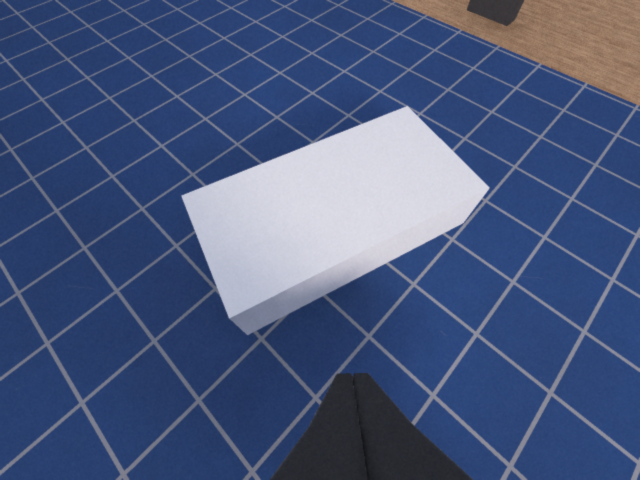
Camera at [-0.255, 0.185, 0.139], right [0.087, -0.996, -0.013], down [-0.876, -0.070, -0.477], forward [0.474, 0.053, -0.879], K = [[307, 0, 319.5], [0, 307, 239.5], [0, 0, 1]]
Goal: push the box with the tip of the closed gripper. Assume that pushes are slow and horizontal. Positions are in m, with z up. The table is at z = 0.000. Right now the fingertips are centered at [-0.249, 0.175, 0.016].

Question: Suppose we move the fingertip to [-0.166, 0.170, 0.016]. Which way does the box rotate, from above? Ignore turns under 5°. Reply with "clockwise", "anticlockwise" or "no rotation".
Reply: anticlockwise

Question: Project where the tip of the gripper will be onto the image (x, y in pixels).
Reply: [369, 201]
